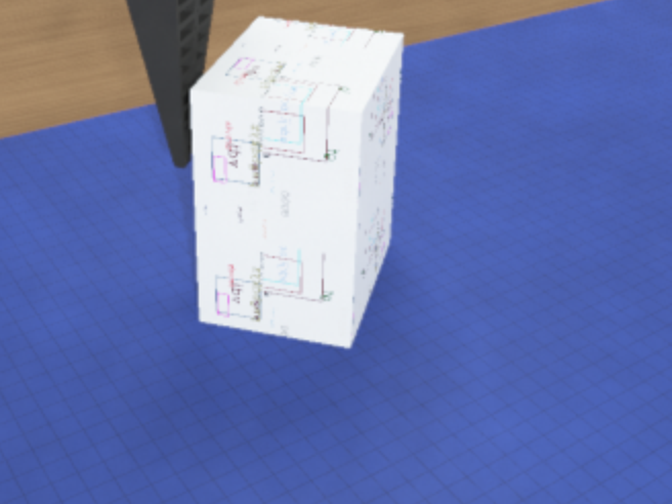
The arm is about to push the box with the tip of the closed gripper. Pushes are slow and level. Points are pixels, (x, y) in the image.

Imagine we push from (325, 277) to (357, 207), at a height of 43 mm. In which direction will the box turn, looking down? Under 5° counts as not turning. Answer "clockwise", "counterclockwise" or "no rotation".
counterclockwise
